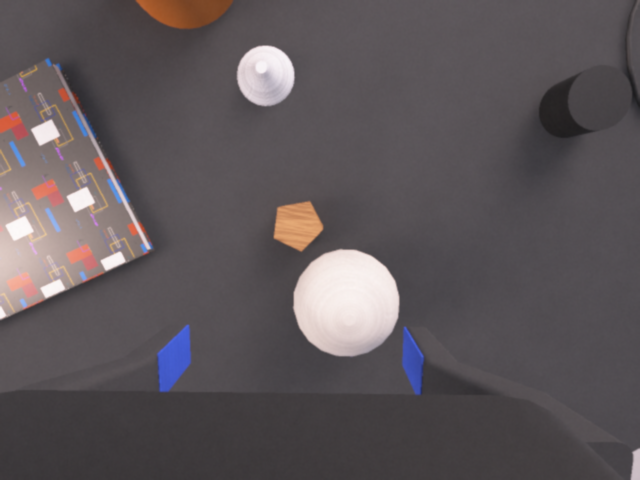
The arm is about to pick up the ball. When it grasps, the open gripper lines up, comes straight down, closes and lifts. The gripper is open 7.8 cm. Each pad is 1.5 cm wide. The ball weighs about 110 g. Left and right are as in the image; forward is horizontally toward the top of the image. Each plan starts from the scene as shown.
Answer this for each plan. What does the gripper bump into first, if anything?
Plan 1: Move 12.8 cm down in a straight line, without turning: The ball
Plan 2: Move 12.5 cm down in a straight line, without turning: The ball
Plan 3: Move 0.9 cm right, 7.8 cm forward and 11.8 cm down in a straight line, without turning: Nothing
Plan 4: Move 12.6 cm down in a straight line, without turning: The ball
